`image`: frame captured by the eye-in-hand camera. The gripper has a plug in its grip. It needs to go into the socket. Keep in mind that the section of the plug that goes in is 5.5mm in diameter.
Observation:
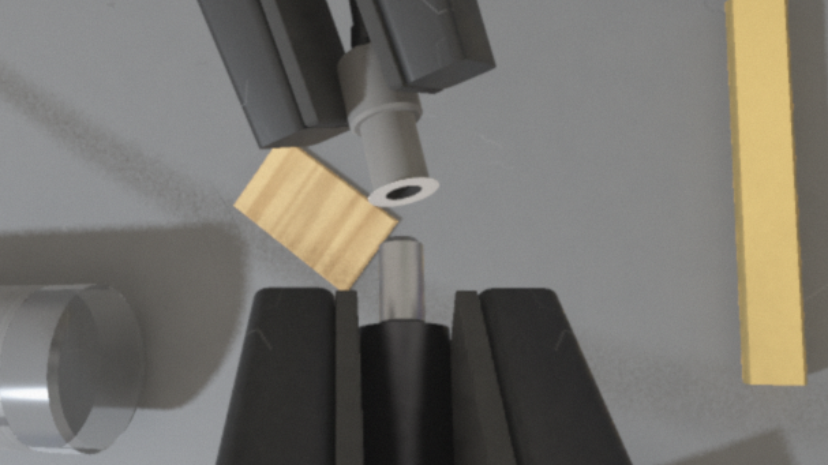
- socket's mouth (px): [403, 192]
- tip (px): [400, 239]
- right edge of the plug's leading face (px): [416, 239]
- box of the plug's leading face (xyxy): [385, 235, 416, 243]
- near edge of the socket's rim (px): [402, 186]
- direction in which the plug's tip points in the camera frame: [0.00, -0.96, 0.27]
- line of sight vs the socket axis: 71°
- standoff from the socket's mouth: 14.8 mm
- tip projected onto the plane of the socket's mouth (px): [375, 131]
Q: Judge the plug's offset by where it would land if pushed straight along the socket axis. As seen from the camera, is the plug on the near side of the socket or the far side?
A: near
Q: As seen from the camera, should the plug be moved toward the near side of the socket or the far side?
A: far
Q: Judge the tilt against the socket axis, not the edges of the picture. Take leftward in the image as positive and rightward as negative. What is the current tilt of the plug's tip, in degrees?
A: -12°
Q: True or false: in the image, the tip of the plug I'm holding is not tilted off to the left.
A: True
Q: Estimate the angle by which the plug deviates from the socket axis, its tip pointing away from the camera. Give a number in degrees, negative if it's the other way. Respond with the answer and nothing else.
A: -1
